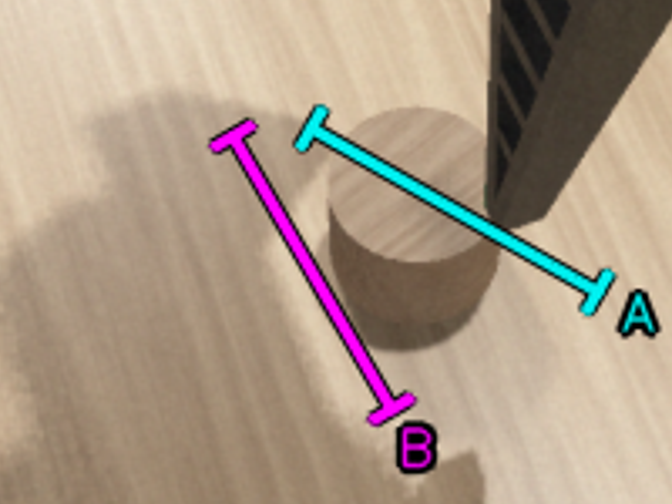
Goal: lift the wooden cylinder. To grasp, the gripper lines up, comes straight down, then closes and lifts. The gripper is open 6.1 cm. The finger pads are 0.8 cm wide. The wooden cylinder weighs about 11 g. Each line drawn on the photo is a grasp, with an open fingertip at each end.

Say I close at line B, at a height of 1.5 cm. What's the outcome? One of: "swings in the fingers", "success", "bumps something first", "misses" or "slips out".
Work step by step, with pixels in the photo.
Open fingertips: (233, 136) and (391, 409)
Way in: clear.
Between the pads: nothing. They close 0.3 cm to the side of it.
Answer: misses
